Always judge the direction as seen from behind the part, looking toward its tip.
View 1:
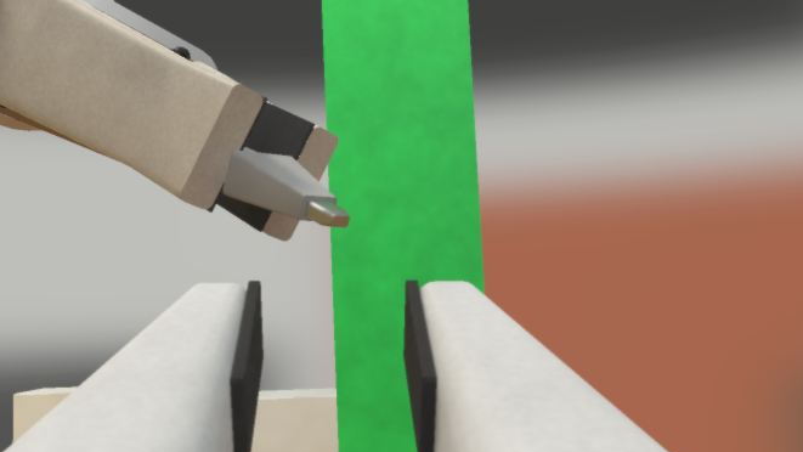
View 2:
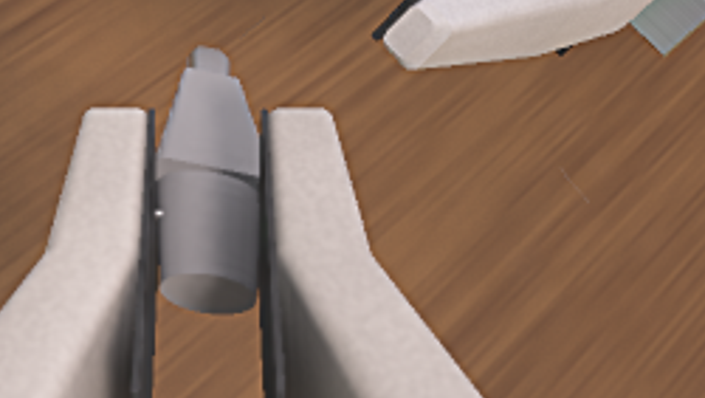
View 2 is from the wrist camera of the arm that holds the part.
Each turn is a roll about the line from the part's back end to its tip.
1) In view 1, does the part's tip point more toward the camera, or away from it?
Toward
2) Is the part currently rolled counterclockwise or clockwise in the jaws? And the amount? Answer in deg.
Clockwise, 15°
